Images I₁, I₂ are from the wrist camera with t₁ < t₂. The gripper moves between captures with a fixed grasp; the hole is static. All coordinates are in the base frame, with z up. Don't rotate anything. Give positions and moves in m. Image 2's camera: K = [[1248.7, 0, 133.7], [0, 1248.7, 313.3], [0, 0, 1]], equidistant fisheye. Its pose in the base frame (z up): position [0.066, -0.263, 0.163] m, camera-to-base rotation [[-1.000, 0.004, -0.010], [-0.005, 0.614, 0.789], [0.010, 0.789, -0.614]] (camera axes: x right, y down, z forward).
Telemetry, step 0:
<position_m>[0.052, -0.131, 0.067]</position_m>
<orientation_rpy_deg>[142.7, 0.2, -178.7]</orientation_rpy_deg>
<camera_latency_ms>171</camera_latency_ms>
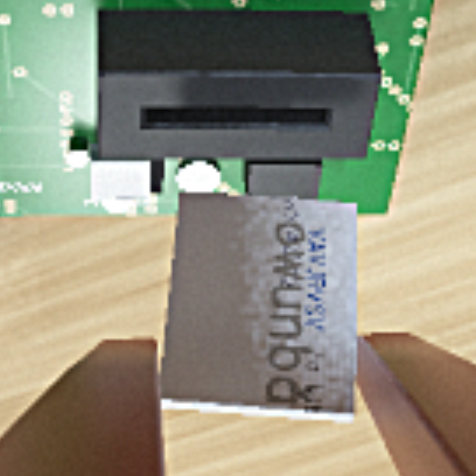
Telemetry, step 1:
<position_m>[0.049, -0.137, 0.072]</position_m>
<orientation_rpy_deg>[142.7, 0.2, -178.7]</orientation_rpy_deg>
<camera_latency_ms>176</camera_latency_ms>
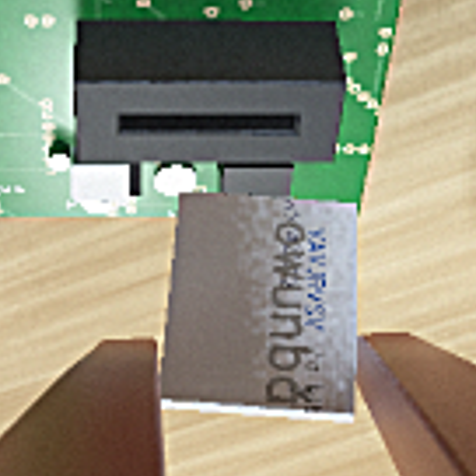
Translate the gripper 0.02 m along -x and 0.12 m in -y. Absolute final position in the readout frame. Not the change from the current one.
[0.029, -0.257, 0.072]
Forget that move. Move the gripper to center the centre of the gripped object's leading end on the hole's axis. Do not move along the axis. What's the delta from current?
[0.007, 0.000, 0.000]
